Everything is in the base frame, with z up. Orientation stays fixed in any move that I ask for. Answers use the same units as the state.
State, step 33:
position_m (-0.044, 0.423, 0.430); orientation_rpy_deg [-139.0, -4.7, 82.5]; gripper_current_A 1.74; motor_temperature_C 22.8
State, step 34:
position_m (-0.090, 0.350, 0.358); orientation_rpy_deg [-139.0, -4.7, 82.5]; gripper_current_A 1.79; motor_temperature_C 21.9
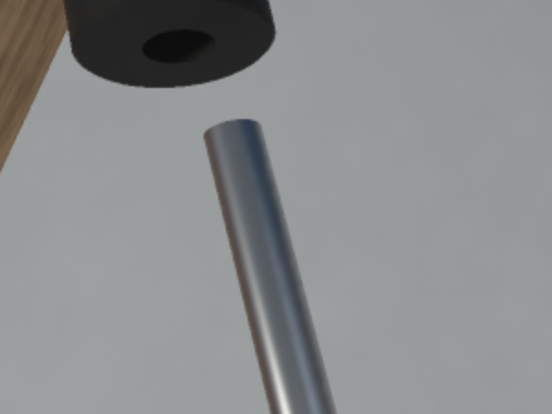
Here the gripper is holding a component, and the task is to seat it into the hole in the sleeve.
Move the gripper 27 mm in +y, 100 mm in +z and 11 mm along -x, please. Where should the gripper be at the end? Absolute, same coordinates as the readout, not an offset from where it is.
(-0.101, 0.377, 0.458)
